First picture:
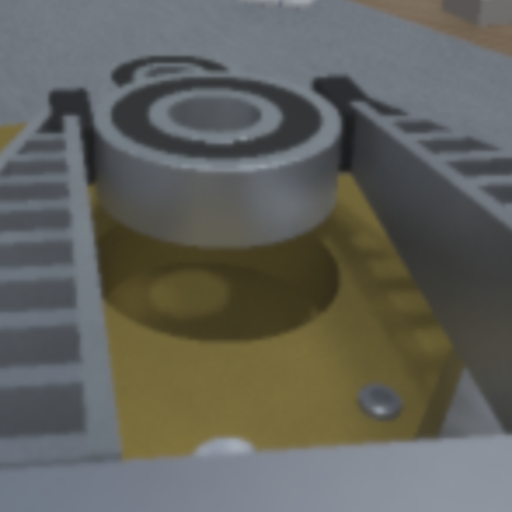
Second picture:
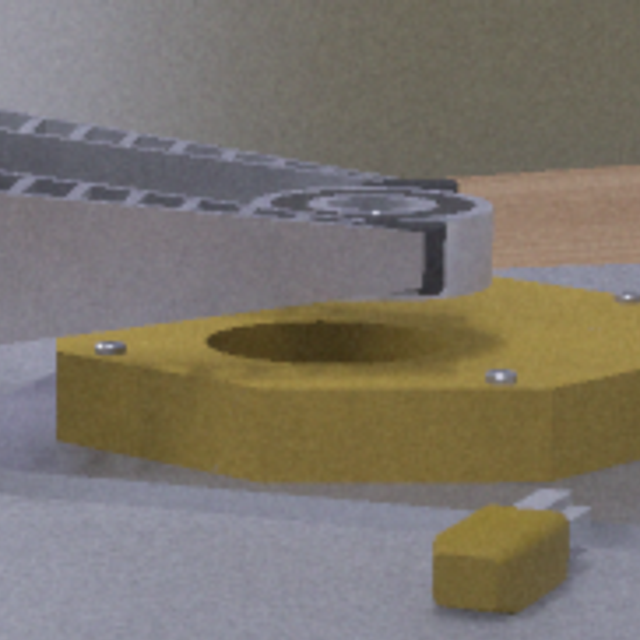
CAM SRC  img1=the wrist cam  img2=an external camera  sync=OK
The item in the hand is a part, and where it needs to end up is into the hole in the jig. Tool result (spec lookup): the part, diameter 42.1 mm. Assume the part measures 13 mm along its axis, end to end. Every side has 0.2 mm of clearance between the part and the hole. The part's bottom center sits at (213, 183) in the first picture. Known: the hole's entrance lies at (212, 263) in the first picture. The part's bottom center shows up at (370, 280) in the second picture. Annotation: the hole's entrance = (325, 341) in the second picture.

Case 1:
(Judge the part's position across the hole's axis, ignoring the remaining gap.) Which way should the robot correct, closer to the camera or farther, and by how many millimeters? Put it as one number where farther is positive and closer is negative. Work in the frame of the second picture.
+1.9 mm
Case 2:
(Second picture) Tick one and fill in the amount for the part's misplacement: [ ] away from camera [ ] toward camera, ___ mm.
Toward camera, 1.9 mm
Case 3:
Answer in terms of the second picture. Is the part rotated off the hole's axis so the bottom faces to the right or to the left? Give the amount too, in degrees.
0°
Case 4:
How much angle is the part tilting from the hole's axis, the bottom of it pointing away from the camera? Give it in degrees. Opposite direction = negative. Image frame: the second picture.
0
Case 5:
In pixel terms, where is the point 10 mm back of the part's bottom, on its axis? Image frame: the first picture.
(214, 131)
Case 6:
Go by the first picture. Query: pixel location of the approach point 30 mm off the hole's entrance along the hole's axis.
(215, 101)
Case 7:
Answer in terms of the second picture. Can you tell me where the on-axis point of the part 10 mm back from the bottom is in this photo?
(372, 223)
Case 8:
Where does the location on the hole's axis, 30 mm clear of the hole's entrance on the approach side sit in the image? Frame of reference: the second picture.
(328, 170)
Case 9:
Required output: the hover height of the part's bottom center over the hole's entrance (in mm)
11.2
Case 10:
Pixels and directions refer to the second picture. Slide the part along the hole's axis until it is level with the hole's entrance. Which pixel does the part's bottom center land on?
(369, 344)
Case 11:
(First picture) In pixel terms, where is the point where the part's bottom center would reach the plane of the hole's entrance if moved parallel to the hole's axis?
(212, 238)
